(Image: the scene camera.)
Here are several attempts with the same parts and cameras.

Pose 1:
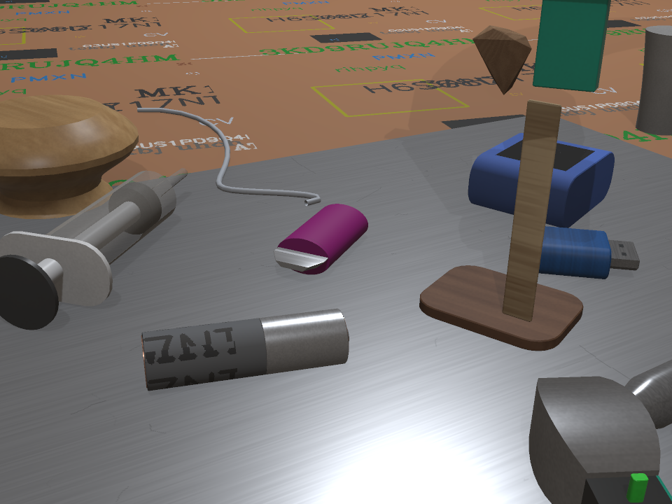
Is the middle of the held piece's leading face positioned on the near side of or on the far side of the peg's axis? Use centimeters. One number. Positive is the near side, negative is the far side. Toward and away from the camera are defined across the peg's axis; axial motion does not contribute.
0.71
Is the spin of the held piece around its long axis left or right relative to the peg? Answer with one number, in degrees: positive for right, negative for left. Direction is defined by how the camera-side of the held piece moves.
11.3
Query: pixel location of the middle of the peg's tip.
[544, 102]
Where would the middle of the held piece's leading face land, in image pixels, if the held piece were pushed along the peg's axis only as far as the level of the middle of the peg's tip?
[561, 111]
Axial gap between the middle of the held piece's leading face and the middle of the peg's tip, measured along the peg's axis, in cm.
0.58 cm

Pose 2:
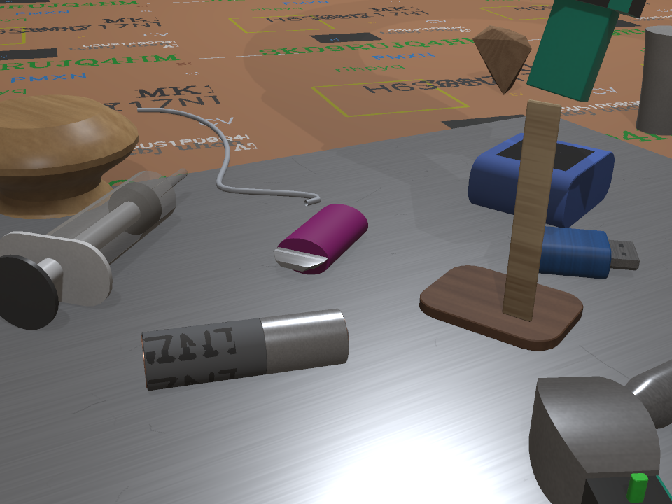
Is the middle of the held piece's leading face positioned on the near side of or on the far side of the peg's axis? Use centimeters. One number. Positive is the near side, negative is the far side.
-0.08
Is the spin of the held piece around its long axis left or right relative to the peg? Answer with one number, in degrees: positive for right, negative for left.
-1.8
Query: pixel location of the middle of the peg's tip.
[544, 102]
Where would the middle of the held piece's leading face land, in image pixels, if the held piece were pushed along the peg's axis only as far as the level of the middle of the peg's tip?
[555, 102]
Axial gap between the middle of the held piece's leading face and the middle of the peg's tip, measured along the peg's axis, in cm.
0.22 cm

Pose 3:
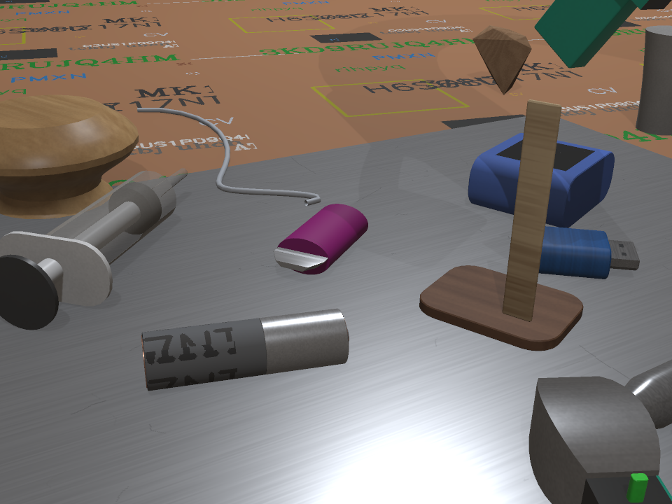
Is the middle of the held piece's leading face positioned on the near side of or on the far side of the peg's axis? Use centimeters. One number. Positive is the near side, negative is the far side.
-0.24
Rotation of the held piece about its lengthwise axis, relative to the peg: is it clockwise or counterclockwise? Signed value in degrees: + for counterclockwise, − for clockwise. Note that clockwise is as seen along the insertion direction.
-14.7
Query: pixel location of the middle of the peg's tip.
[544, 102]
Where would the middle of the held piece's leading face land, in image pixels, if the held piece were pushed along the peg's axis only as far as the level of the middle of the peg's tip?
[551, 100]
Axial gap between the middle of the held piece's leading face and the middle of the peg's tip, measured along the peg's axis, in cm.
1.31 cm

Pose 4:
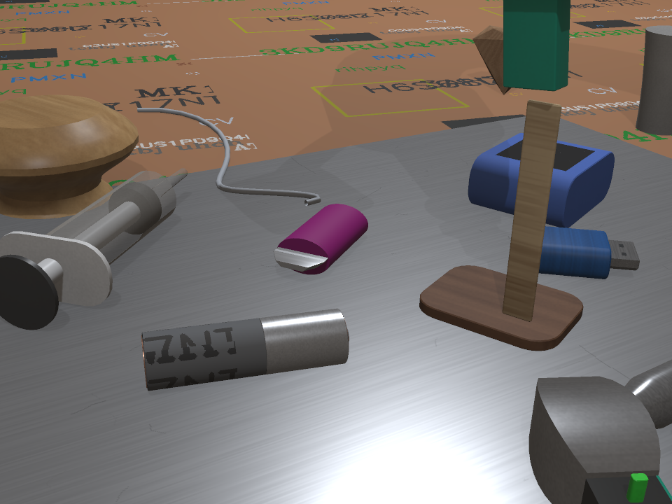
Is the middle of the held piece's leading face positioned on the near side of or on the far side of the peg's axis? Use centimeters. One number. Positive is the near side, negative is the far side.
-0.12
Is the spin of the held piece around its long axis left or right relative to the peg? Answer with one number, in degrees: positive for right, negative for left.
-6.7
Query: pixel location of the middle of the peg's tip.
[544, 102]
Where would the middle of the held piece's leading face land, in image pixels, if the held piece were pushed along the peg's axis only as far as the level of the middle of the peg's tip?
[533, 100]
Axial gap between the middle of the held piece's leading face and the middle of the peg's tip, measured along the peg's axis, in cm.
0.34 cm

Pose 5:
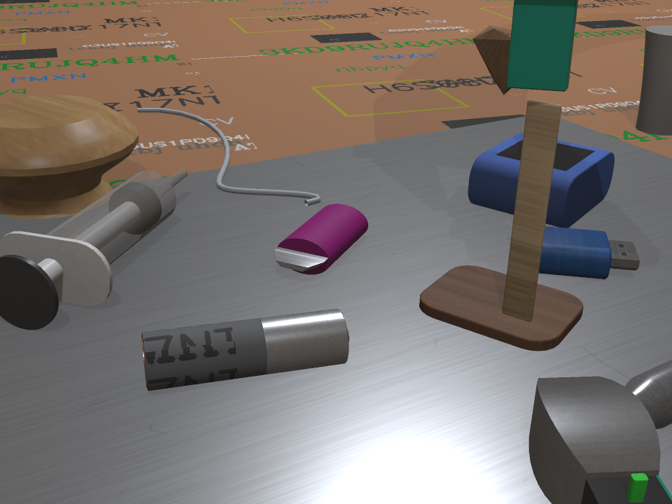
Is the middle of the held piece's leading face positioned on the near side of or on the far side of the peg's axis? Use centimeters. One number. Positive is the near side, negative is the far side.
-0.05
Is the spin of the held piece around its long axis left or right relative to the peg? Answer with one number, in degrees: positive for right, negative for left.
14.8
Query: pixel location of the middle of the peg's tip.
[544, 102]
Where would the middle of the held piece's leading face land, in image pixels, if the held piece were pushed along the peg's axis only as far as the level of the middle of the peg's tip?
[535, 101]
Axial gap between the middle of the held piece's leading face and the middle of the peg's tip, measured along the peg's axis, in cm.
0.32 cm
